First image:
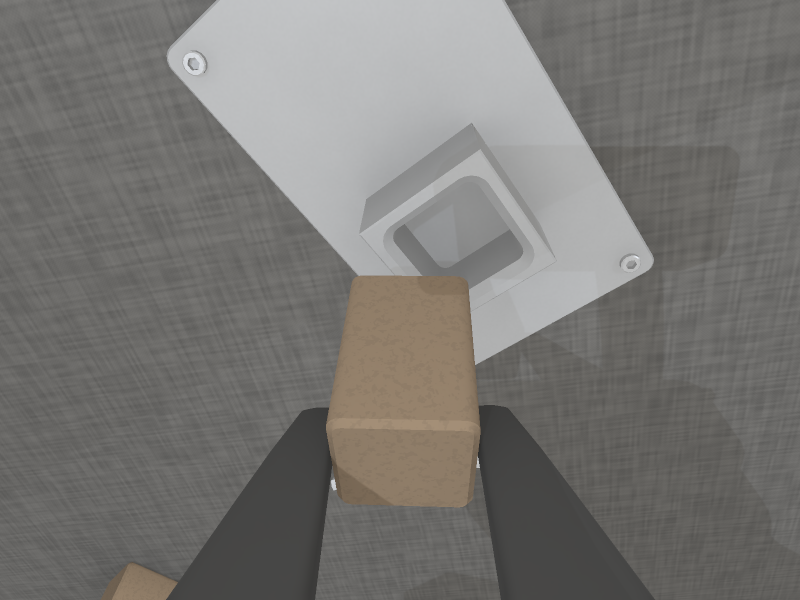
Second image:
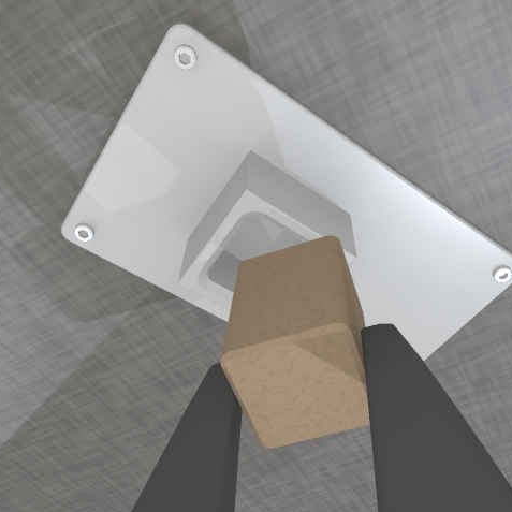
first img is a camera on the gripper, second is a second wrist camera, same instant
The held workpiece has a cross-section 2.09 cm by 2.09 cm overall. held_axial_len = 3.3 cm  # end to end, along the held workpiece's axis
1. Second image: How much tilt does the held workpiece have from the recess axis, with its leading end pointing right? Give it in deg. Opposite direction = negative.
2

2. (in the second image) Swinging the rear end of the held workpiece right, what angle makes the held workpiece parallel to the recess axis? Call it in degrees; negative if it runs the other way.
2

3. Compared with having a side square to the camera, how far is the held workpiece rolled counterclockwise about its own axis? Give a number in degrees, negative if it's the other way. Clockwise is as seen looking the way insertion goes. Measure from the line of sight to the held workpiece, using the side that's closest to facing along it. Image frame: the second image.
18

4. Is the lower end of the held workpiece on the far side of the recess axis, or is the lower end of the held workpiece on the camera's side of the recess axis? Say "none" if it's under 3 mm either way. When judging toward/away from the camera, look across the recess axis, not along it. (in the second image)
Camera's side

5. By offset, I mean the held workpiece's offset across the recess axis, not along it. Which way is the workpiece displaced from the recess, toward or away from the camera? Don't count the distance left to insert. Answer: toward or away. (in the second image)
toward

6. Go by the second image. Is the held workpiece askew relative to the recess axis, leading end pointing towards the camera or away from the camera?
Away
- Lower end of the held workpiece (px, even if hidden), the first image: (410, 316)
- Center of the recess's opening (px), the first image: (458, 248)
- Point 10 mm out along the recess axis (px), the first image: (462, 271)
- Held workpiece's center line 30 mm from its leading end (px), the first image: (404, 451)
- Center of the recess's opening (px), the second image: (266, 272)
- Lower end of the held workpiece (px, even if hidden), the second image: (302, 290)
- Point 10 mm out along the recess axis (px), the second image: (265, 298)
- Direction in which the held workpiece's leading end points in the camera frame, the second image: [0.00, -0.53, 0.85]
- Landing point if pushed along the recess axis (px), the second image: (300, 242)
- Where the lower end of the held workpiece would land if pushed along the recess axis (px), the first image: (411, 270)

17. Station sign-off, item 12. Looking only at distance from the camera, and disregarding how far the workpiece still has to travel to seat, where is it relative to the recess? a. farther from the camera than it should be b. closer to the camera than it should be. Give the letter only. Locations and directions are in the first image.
a

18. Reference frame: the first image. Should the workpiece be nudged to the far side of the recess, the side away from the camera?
No

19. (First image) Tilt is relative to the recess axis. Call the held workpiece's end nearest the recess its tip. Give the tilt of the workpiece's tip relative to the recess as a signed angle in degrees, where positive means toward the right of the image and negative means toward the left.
+2°
